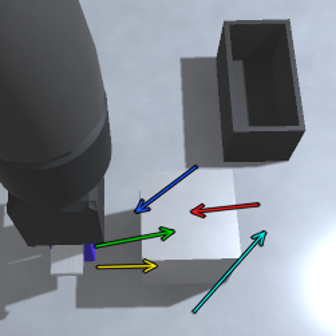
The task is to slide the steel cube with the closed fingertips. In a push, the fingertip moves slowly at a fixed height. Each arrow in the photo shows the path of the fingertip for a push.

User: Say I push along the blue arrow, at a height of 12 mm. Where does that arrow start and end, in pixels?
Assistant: From [195, 166] to [136, 211]

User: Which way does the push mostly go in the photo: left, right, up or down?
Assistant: left

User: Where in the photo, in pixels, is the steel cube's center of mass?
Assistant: [184, 230]

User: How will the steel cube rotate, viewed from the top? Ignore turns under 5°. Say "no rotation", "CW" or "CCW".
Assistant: CCW
